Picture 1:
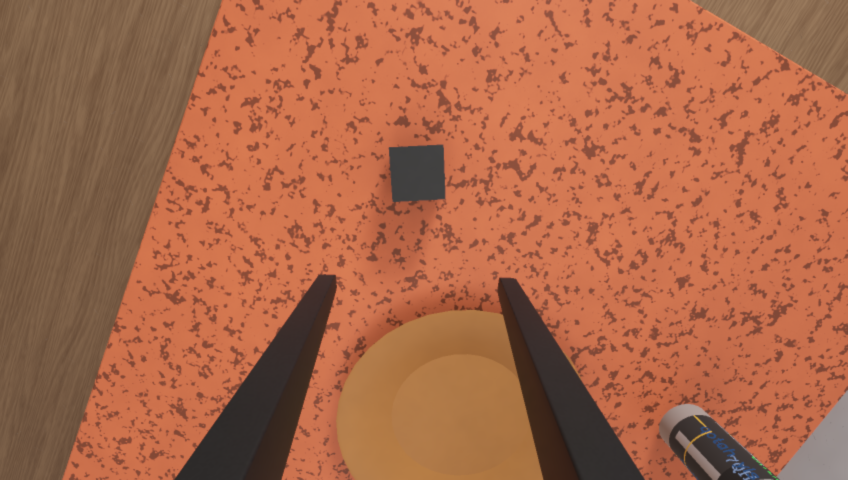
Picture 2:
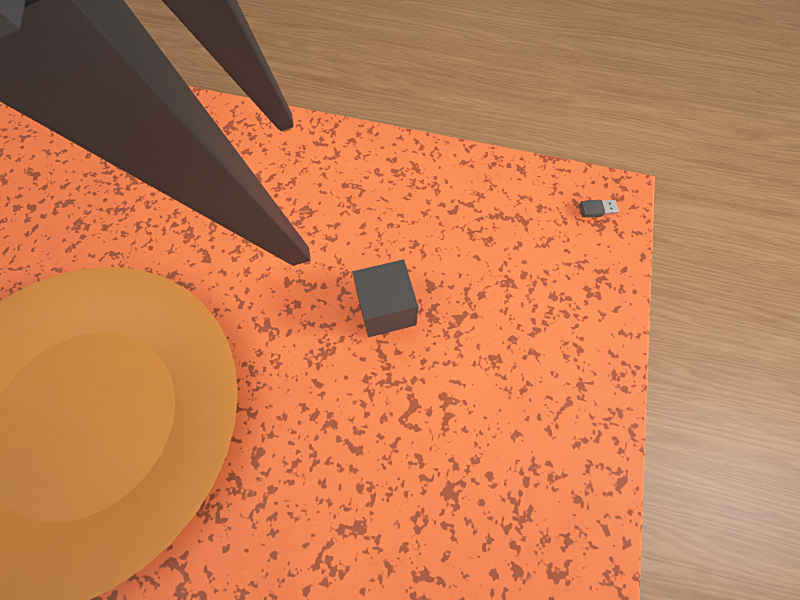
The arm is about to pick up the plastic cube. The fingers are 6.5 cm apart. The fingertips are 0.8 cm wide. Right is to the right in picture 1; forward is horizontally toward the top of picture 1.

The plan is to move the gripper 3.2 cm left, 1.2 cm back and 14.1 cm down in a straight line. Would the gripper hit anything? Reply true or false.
false
